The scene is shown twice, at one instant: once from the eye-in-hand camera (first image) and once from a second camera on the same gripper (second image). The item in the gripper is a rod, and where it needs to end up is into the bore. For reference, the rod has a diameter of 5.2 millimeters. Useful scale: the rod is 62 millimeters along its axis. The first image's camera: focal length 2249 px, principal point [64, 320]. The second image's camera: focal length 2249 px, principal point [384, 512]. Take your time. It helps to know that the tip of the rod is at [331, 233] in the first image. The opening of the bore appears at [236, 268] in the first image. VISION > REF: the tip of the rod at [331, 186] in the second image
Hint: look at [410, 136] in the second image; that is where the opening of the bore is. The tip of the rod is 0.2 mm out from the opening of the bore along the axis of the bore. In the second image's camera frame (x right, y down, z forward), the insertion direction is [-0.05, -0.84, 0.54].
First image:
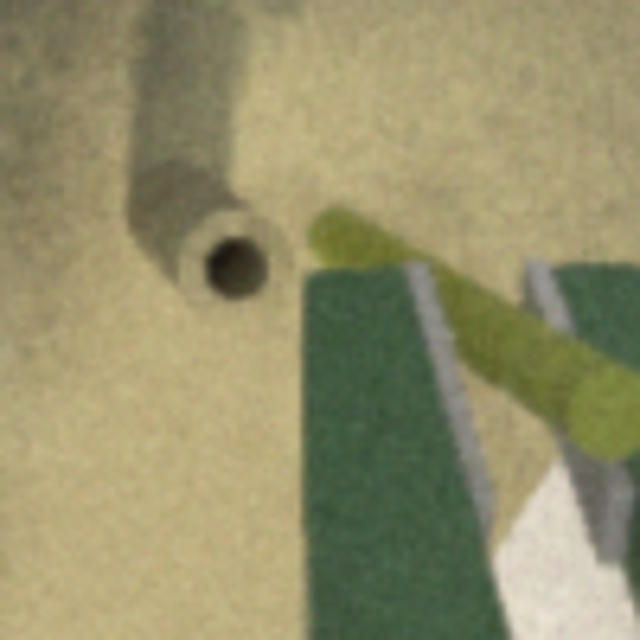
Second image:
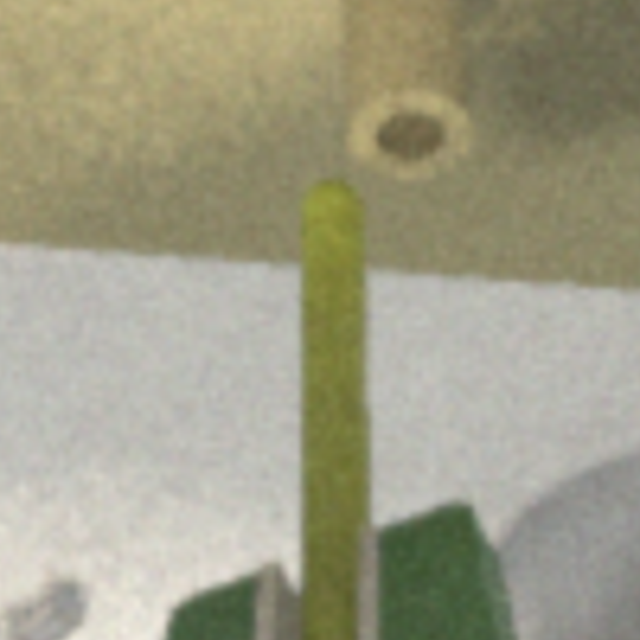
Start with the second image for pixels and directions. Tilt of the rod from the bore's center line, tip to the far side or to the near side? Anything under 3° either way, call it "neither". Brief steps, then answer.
If it were straight, the rod would be seen about 49° from end-on
It's seen about 49° from end-on
Its tail end leans 49 - 49 = 0°
So: neither

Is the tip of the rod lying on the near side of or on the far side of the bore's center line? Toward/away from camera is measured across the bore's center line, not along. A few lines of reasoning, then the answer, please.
The second image: tip at [331, 186], bore at [410, 136]
The first image: tip at [331, 233], bore at [236, 268]
Let g be the gap along the axis, d the offset away from the second image's camera, and s the offset to the right in the second image
s ≈ -6.4 mm
In the second image it looks 3.5 mm out along the axis: 0.74 g + 0.67 d + 0.02 s = 3.5
In the first image it looks -7.3 mm across the axis (down is positive): -0.92 d + 0.39 s = -7.3
Solving: g = 0.2 mm, d = 5.2 mm
So: Far side

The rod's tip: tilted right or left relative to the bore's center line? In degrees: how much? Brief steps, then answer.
Tip at [331, 186]
30 mm back along its center line: [336, 503]
If it were straight, that would be at [346, 502]
The difference has a component of 10.0 px left
At about 13.81 px/mm, that's 10.0 / 13.81 = 0.7 mm
Its tail end leans asin(0.7 / 30) = 1° that way, so its tip points right
So: 1° right
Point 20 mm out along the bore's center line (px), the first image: [287, 314]
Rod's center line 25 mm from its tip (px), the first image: [418, 289]
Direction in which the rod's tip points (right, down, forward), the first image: [-0.13, -0.20, 0.97]
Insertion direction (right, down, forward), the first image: [-0.11, -0.19, 0.98]
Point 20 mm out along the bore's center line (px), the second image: [425, 342]
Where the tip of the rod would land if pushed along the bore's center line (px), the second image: [331, 184]
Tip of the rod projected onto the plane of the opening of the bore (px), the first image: [330, 233]

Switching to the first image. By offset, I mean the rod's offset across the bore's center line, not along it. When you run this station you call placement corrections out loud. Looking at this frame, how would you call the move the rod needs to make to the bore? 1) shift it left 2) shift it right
1

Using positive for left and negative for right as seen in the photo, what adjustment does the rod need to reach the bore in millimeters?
+7.8 mm
